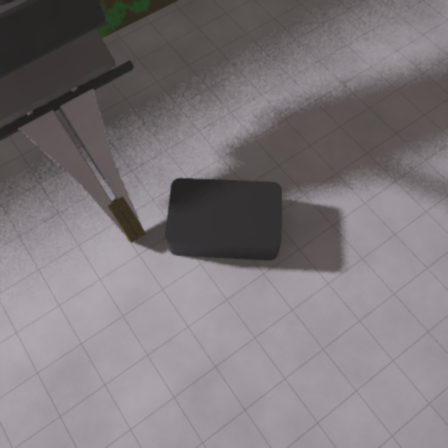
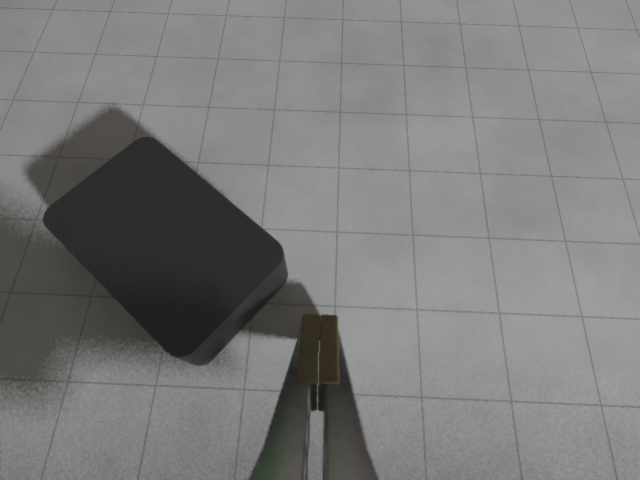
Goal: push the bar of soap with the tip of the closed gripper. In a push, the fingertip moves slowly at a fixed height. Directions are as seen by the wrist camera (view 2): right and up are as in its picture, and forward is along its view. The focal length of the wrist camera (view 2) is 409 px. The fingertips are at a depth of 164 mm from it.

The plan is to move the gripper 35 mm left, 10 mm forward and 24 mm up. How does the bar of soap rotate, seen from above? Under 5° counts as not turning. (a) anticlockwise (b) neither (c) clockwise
a
